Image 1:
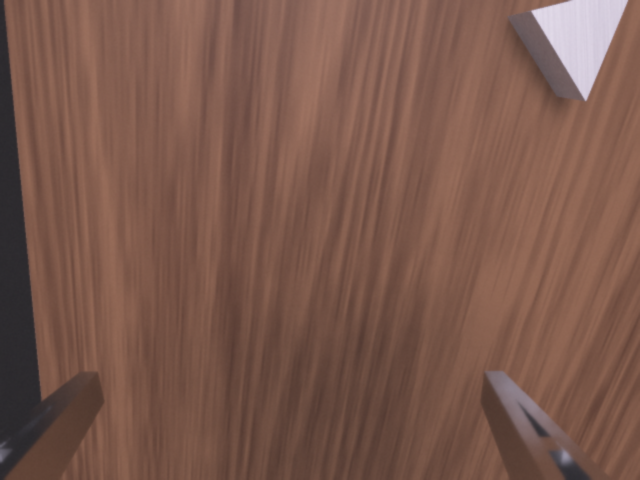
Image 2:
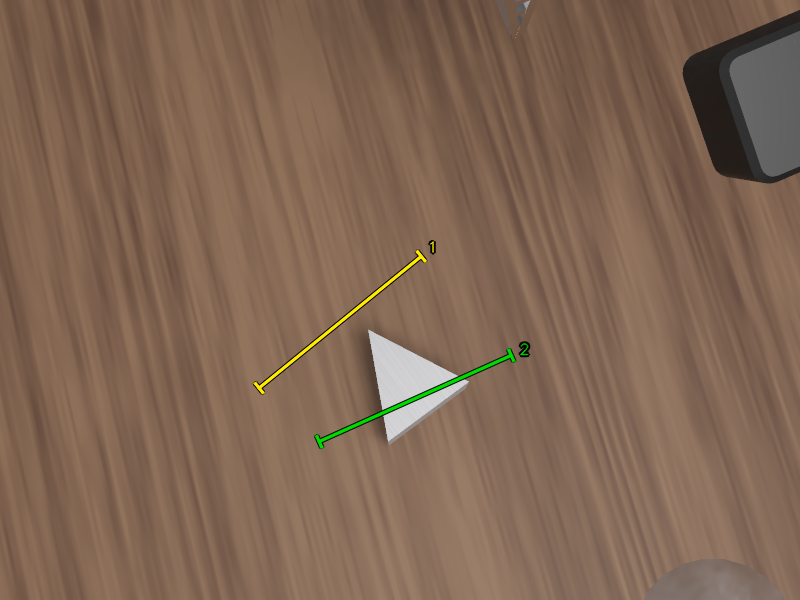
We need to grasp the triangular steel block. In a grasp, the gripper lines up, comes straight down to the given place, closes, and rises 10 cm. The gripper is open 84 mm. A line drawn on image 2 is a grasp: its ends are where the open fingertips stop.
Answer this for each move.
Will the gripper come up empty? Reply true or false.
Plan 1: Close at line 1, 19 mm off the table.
true
